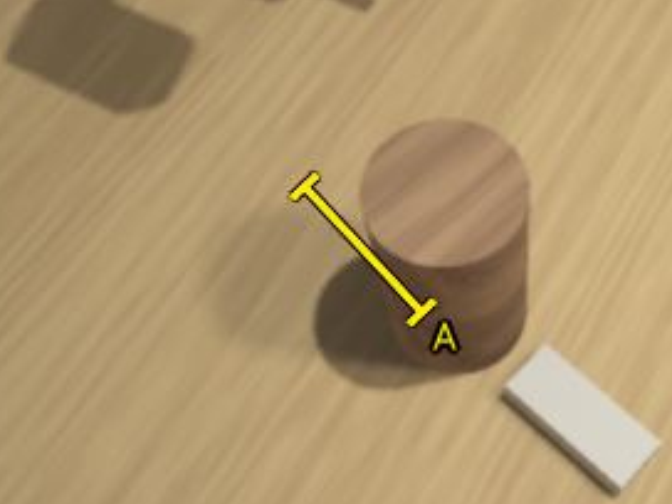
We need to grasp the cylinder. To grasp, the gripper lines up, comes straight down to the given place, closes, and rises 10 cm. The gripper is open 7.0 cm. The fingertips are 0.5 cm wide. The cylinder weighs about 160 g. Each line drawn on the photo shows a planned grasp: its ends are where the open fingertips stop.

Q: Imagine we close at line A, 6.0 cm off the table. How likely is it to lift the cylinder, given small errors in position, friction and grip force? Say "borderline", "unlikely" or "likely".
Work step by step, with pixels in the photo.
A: Open fingertips: (304, 186) and (421, 312)
Way in: a finger hits the cylinder at (431, 266).
Answer: unlikely
